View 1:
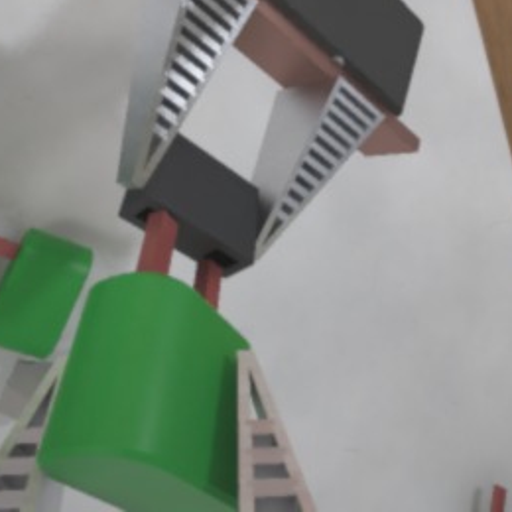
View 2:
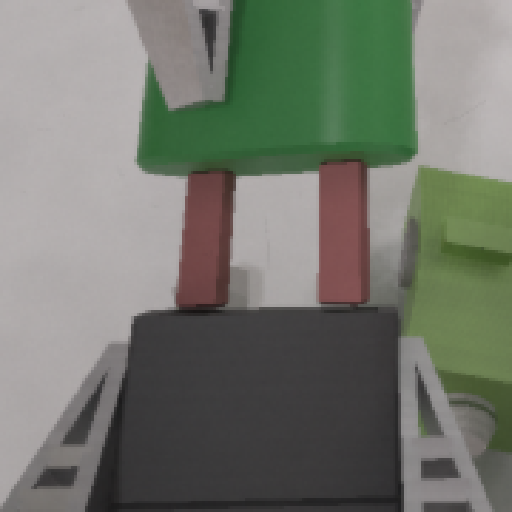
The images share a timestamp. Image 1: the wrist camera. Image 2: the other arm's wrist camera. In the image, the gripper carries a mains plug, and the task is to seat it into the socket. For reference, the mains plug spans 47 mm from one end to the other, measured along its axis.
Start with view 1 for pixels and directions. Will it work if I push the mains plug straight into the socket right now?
Not yet. Twist the mains plug 19° anticlockwise, as seen from its rear end. Then push it straight in.
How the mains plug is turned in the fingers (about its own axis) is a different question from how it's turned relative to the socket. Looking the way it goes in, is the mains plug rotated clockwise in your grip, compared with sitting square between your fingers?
No
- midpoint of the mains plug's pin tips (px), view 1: [188, 242]
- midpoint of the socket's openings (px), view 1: [188, 240]
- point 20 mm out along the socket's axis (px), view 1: [173, 323]
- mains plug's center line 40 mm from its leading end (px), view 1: [154, 441]
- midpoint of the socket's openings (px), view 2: [271, 310]
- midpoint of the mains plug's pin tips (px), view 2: [271, 306]
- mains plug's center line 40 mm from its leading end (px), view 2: [281, 30]
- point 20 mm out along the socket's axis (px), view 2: [279, 161]
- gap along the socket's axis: 0.5 mm
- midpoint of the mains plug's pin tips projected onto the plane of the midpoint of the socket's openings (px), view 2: [271, 310]
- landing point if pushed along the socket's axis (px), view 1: [188, 240]
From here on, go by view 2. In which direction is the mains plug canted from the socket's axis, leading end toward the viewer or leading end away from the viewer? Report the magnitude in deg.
toward, 1°
